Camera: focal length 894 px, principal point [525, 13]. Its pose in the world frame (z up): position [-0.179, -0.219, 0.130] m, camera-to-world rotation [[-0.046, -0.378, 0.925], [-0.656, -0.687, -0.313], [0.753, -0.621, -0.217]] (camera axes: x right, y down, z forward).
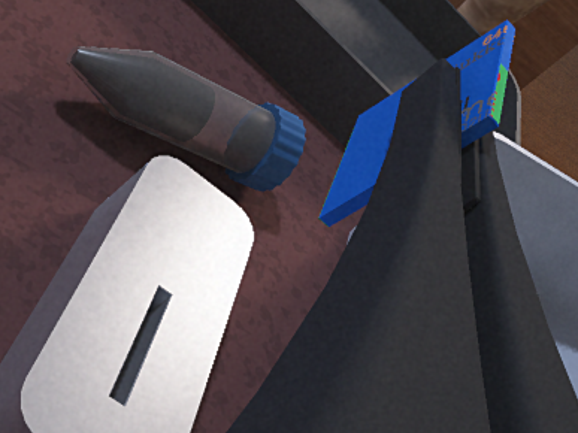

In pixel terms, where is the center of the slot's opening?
[143, 341]
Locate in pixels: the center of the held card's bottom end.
[344, 168]
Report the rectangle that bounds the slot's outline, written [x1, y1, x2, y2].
[109, 285, 171, 405]
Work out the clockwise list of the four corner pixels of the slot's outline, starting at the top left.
[159, 285], [171, 294], [124, 405], [109, 395]
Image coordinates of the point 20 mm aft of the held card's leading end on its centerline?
[440, 108]
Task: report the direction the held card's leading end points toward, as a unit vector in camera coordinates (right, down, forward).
[-0.78, 0.50, 0.37]
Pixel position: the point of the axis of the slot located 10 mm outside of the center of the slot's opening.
[183, 308]
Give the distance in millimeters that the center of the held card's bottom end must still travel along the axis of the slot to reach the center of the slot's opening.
48 mm
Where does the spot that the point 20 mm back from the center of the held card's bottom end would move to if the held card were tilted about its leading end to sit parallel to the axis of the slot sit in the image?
[439, 89]
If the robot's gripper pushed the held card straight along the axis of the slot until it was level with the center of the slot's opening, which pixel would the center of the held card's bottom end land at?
[138, 336]
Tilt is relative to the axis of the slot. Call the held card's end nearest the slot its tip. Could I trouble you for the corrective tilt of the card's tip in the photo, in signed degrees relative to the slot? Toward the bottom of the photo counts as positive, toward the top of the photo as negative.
+6°
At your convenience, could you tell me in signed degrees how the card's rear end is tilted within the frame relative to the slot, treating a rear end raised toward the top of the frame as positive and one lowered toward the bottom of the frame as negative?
-6°
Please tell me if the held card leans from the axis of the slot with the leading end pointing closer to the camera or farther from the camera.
Farther
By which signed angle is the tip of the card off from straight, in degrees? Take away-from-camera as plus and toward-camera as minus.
+9°
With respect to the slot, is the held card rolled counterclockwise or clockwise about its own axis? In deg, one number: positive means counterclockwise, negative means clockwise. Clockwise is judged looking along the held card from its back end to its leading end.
0
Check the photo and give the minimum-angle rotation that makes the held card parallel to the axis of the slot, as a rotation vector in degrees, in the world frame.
[-3, 11, 0]
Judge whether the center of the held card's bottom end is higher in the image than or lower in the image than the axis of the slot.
Higher
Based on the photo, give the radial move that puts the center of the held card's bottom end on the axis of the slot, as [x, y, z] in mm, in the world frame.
[-0.2, -1.0, 0.0]
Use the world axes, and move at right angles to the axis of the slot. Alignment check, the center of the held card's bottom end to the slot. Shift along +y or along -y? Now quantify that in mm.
1 mm -y
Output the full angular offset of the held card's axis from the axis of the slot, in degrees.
11
